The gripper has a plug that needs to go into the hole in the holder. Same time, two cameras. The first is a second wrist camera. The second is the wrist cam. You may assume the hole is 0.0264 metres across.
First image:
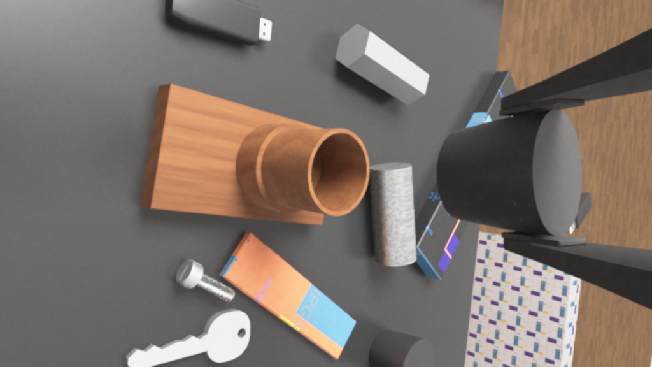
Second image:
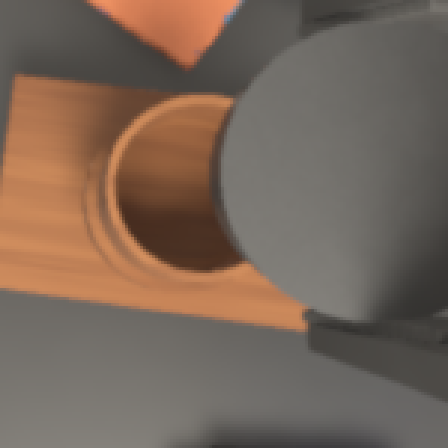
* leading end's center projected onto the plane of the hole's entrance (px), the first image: (330, 165)
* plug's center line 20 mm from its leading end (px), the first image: (541, 173)
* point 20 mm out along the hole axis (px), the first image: (387, 176)
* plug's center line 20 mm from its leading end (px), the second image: (366, 172)
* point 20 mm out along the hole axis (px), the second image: (224, 175)
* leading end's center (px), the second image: (313, 173)

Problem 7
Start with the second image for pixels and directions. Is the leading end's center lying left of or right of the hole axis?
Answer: right

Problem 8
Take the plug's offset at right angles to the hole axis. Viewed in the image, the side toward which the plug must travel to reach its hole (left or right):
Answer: Left
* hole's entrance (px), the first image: (340, 172)
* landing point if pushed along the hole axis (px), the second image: (236, 202)
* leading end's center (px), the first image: (461, 175)
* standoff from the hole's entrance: 47.9 mm

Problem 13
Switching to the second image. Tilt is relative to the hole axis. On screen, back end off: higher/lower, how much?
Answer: Lower, 5°

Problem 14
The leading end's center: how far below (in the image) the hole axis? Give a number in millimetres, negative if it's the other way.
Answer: 2.3

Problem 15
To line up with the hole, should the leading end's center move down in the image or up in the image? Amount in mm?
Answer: up, 2.3 mm
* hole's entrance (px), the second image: (202, 187)
